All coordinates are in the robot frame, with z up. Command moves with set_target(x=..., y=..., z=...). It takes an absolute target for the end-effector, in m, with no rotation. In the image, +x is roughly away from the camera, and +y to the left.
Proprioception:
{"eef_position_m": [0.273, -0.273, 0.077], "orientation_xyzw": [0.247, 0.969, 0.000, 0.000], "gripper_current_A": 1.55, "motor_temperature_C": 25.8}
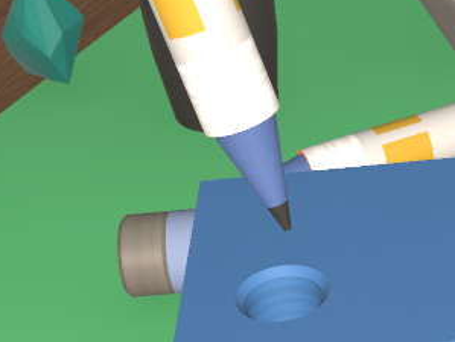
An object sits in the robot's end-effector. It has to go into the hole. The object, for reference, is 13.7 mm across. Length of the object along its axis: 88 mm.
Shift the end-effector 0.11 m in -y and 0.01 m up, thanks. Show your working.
Now at [0.273, -0.273, 0.077]
Move by [0.000, -0.110, 0.010]
x: 0.273 + 0.000 = 0.273
y: -0.273 - 0.110 = -0.383
z: 0.077 + 0.010 = 0.087
Final answer: set_target(x=0.273, y=-0.383, z=0.087)
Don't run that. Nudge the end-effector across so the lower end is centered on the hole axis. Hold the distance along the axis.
set_target(x=0.271, y=-0.270, z=0.077)
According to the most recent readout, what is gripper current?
1.55 A
